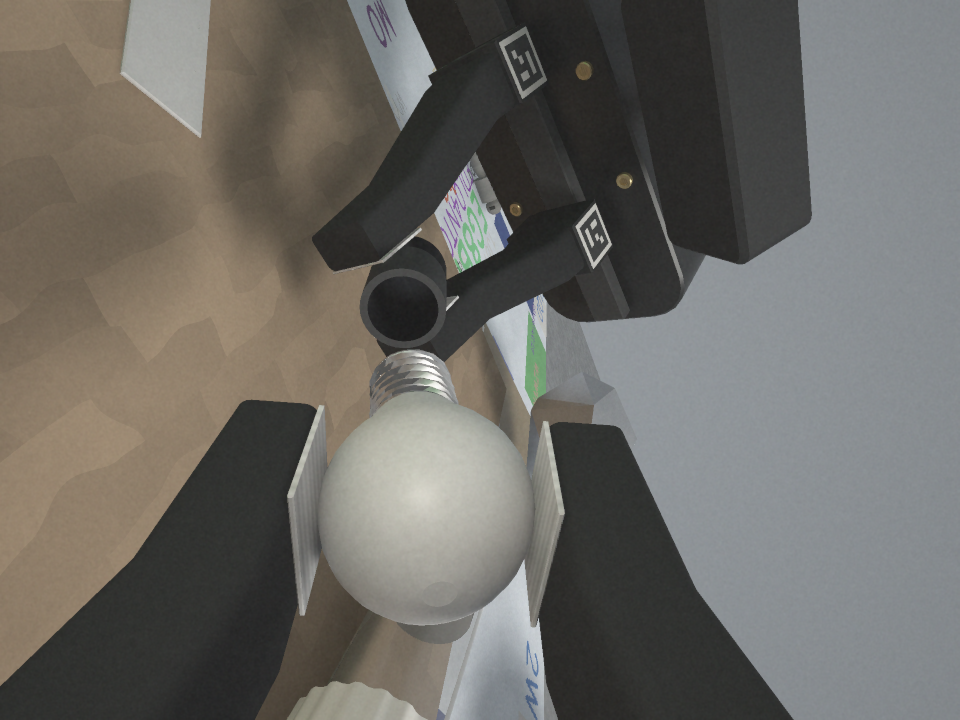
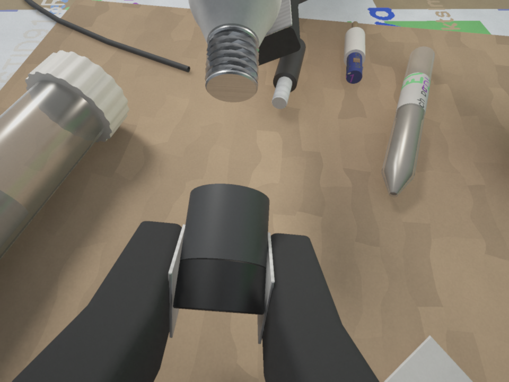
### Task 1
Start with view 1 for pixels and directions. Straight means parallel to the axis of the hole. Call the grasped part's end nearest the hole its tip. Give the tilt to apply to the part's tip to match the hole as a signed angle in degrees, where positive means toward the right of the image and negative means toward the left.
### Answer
+7°
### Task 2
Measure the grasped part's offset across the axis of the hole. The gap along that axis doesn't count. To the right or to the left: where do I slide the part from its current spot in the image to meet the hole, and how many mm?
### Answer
To the left, 3.3 mm
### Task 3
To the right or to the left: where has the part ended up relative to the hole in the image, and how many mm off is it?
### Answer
To the right, 3.3 mm
